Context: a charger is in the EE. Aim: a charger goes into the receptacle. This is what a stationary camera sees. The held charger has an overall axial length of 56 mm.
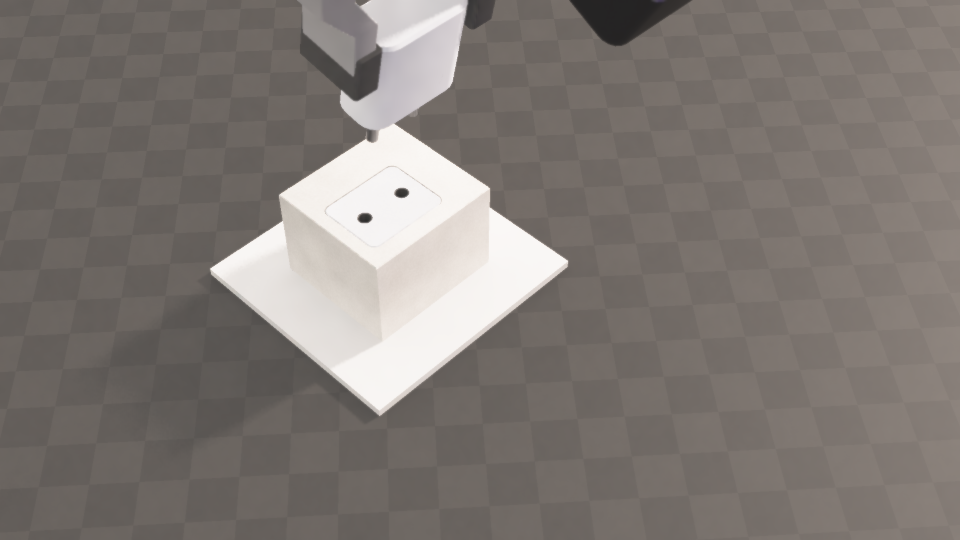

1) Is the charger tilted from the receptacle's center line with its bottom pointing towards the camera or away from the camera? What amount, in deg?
away, 9 degrees
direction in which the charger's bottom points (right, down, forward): [-0.15, 0.56, 0.82]
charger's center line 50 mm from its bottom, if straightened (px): (384, 6)
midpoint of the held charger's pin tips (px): (391, 125)
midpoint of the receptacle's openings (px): (383, 205)
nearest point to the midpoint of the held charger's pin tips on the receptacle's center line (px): (377, 114)
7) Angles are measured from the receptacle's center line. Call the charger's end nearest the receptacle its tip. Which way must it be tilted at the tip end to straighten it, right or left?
right
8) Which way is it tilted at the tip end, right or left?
left
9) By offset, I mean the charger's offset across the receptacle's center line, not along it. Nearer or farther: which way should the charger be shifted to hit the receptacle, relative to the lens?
Farther
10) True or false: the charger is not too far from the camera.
True
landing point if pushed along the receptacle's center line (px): (397, 216)
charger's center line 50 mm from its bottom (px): (406, 22)
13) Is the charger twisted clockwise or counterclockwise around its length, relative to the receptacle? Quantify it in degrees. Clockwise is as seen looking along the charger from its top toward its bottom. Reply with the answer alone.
0 degrees
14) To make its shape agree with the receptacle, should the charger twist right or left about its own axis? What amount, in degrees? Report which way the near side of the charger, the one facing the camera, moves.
0 degrees
